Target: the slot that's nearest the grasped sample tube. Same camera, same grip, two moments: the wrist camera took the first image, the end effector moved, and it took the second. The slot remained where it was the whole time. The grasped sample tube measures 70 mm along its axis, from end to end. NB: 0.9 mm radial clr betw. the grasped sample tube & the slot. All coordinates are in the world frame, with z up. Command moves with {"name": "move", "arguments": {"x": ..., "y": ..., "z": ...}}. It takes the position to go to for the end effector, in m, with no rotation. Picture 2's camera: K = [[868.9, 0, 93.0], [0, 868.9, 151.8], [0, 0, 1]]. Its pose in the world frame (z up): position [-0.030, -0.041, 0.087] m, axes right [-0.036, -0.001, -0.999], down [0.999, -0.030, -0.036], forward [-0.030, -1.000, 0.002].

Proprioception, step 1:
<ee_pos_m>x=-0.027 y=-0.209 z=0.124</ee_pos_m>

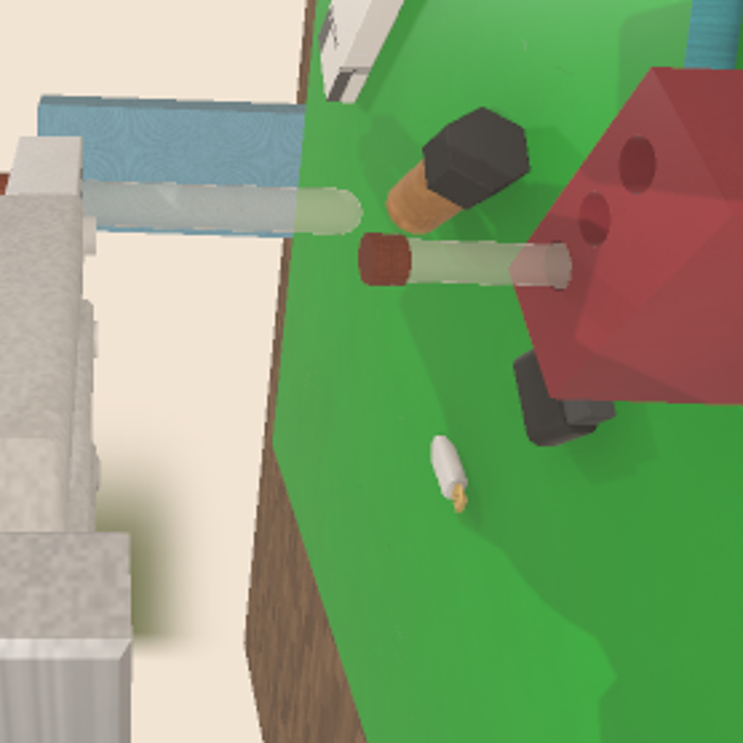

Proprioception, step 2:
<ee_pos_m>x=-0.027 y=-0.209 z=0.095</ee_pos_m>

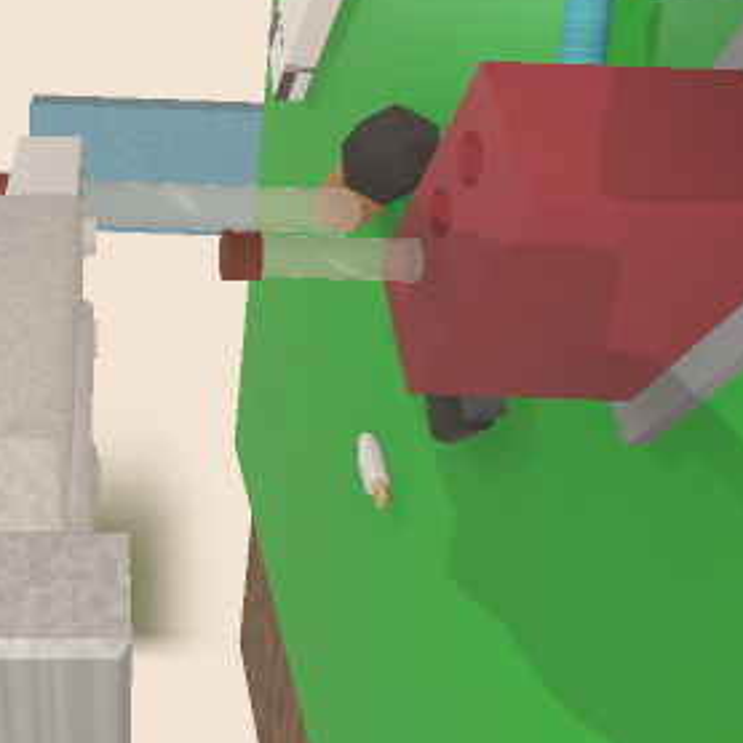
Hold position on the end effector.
{"name": "move", "arguments": {"x": -0.027, "y": -0.209, "z": 0.095}}

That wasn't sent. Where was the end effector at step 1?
x=-0.027 y=-0.209 z=0.124
